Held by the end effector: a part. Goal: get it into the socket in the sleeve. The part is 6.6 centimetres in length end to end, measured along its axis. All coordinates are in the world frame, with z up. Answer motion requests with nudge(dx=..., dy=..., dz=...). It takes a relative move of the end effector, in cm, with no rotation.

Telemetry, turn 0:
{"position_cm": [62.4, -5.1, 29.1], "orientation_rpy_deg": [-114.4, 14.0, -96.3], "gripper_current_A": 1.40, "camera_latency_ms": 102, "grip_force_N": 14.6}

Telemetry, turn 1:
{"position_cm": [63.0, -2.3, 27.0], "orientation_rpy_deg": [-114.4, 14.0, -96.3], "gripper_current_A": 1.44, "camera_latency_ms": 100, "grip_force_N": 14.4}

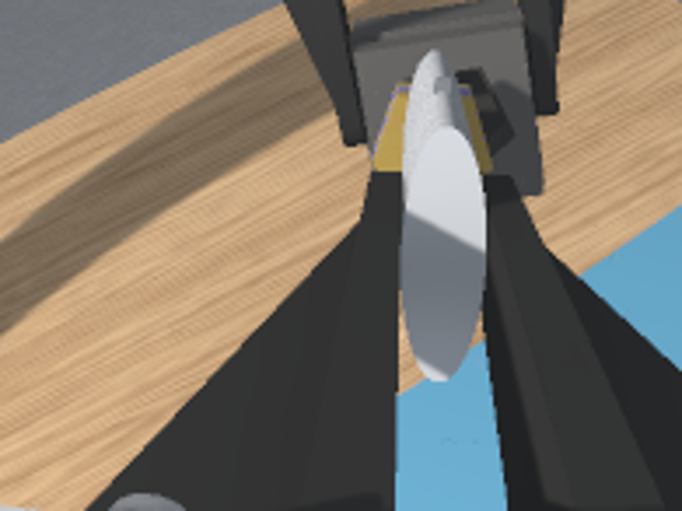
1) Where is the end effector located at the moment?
[63.0, -2.3, 27.0]
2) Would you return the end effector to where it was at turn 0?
nudge(dx=-0.6, dy=-2.8, dz=2.1)
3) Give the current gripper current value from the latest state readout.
1.44 A
